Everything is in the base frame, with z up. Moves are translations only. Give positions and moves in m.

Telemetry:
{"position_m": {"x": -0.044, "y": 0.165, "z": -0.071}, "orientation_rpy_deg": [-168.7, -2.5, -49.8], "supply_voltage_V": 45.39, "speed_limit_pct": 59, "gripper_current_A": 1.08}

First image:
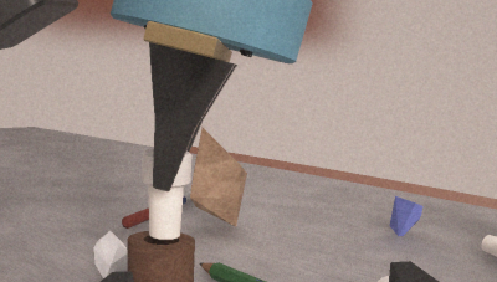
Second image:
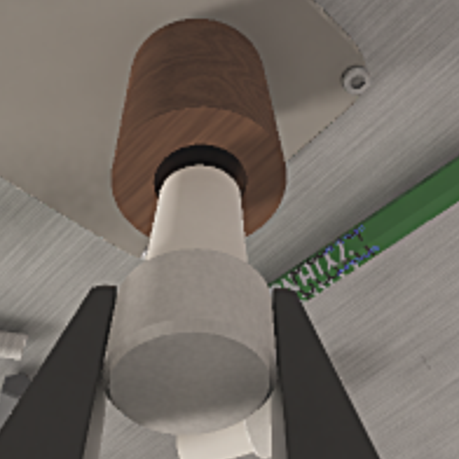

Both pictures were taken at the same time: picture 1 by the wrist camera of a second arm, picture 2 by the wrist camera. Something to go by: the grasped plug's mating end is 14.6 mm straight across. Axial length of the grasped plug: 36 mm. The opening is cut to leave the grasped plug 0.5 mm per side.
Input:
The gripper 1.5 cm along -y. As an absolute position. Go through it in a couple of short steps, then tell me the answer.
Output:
Now at {"x": -0.044, "y": 0.165, "z": -0.071}
Move by {"x": 0.000, "y": -0.015, "z": 0.000}
x: -0.044 + 0.000 = -0.044
y: 0.165 - 0.015 = 0.150
z: -0.071 + 0.000 = -0.071
=> {"x": -0.044, "y": 0.150, "z": -0.071}
